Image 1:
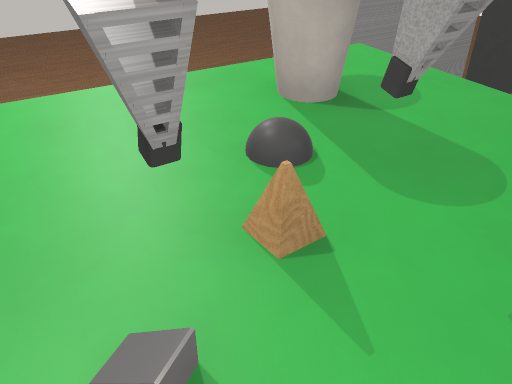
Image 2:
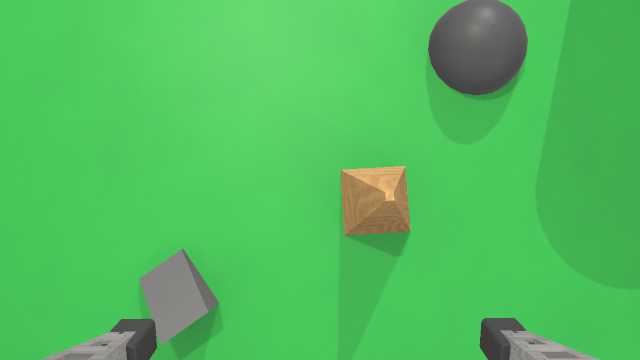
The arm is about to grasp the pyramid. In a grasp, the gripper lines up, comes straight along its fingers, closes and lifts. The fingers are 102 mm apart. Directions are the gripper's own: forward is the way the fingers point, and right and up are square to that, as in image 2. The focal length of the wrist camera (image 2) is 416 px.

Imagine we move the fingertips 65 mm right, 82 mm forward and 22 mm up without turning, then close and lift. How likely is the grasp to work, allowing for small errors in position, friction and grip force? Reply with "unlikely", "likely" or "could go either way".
likely
